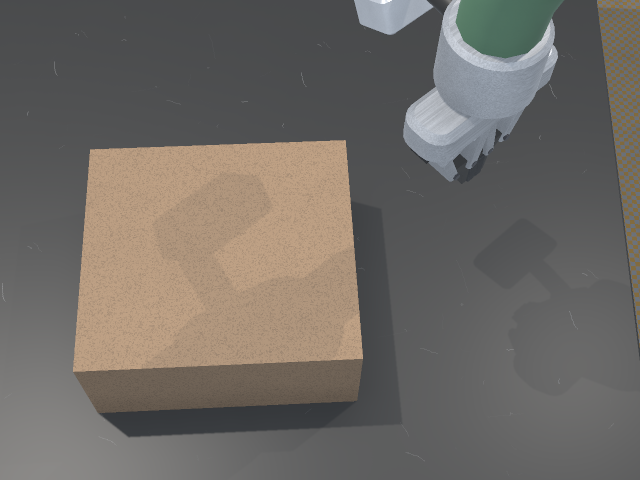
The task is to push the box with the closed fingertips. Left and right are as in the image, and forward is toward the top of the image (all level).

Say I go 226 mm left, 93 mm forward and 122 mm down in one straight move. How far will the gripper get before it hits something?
About 198 mm
